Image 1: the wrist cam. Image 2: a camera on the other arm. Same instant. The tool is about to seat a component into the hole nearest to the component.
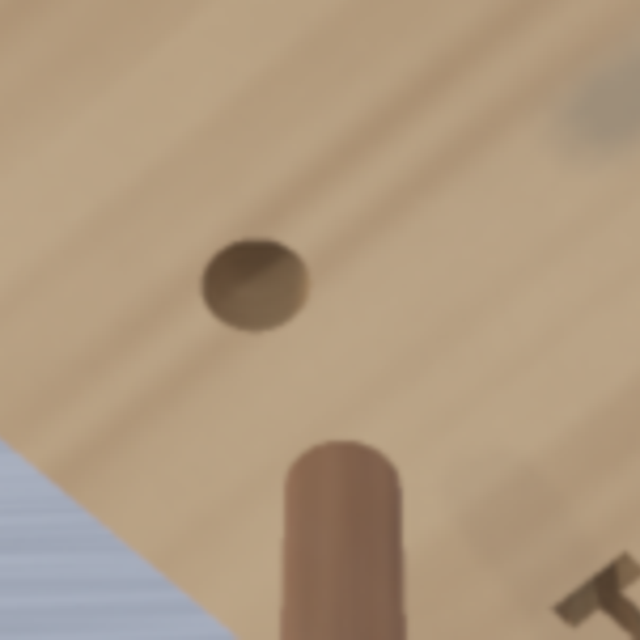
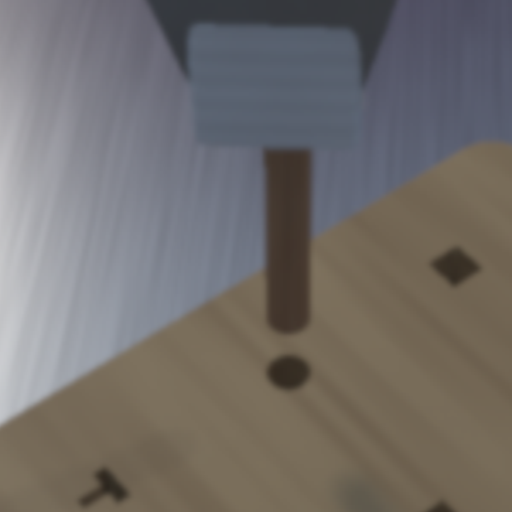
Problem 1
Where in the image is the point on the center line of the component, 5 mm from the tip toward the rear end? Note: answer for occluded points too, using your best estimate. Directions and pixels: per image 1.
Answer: (343, 592)
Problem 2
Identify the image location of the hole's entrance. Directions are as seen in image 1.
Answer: (255, 285)
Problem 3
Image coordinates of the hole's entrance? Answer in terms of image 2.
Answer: (288, 372)
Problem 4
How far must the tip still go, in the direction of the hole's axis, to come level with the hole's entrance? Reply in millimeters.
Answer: 12.1 mm
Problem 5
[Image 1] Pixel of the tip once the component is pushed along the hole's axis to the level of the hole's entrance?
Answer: (325, 278)
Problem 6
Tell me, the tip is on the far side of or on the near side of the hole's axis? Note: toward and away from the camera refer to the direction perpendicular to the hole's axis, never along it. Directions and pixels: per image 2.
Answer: near side
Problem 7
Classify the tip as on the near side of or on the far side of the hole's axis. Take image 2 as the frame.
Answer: near side
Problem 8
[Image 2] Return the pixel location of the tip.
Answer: (288, 317)
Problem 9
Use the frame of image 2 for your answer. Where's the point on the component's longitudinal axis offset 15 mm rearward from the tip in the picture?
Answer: (288, 202)
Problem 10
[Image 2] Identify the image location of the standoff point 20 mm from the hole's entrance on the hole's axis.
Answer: (288, 239)
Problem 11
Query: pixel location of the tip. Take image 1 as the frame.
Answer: (343, 488)
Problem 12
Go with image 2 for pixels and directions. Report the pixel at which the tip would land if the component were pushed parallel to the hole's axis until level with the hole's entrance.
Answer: (288, 395)
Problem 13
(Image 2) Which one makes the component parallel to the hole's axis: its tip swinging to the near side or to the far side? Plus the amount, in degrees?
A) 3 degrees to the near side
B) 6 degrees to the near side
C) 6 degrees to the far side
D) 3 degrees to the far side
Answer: D
